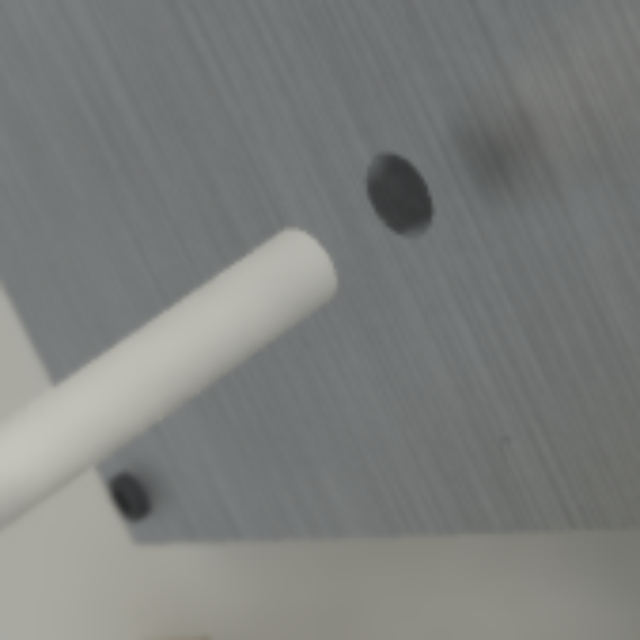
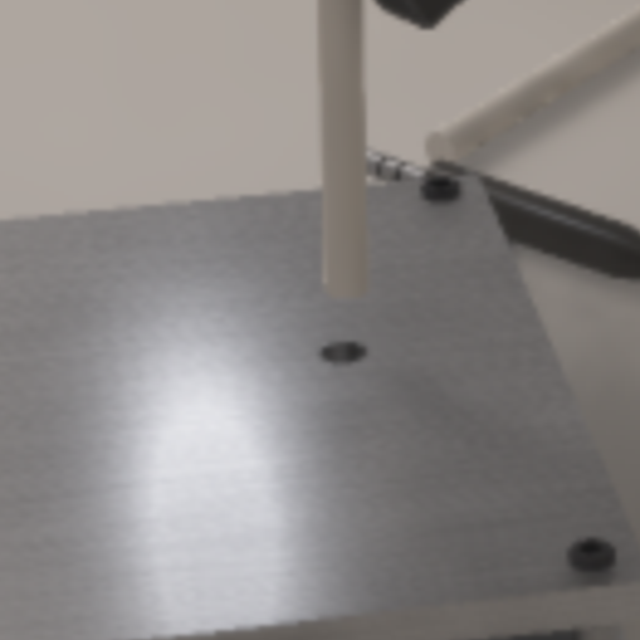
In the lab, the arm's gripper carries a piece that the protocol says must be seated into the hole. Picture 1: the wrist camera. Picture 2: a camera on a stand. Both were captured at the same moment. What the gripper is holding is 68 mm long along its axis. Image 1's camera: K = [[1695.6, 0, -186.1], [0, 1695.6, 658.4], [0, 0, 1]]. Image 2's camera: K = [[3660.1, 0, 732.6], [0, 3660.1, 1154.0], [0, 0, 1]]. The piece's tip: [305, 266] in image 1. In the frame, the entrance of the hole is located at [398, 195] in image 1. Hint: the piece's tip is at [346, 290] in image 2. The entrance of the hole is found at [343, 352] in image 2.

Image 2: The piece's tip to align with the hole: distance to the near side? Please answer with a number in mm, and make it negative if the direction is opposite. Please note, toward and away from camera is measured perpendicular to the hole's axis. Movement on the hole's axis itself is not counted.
-0.2
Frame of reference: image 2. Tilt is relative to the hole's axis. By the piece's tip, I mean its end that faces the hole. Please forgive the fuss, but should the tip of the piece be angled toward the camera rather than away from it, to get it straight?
No
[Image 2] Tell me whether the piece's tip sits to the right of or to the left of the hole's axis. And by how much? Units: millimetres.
0.8 mm right
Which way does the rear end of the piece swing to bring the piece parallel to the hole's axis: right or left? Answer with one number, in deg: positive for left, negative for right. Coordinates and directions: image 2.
3
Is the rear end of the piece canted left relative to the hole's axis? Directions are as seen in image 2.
no
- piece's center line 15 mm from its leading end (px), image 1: [119, 395]
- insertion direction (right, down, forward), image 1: [0.84, -0.51, 0.20]
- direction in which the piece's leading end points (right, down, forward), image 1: [0.80, -0.56, 0.23]
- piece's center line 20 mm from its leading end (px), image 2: [342, 117]
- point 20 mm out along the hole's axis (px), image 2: [330, 187]
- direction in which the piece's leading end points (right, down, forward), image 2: [-0.04, 0.82, 0.57]
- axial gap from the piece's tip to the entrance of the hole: 7.7 mm
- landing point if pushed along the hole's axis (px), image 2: [351, 353]
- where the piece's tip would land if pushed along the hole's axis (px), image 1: [401, 208]
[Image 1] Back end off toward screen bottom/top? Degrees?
Toward screen bottom, 4°
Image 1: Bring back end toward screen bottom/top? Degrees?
Toward screen top, 4°
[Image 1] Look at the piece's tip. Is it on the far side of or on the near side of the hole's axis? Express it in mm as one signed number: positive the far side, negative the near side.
0.4
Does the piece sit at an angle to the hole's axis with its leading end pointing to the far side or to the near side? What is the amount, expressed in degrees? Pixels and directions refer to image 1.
2° to the far side
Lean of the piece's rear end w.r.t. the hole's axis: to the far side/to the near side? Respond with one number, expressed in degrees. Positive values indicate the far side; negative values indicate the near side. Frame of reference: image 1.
-2
